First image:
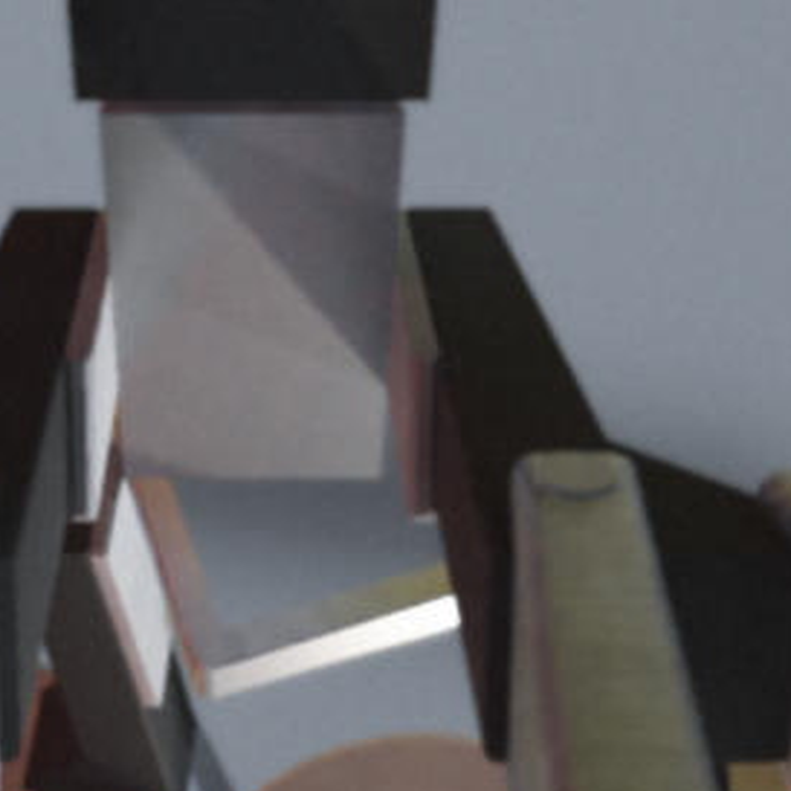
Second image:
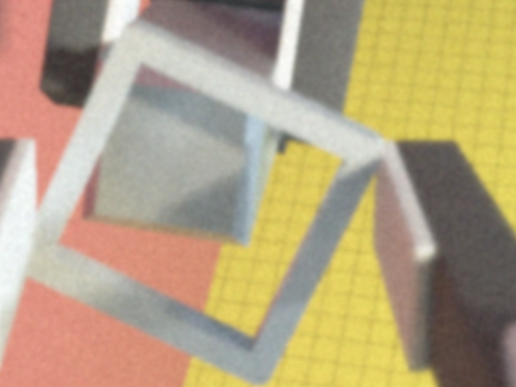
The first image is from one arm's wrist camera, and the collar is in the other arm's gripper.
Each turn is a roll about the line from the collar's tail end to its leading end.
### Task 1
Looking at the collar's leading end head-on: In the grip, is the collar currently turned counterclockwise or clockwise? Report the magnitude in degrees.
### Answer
24° counterclockwise
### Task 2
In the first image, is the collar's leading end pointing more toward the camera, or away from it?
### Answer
toward
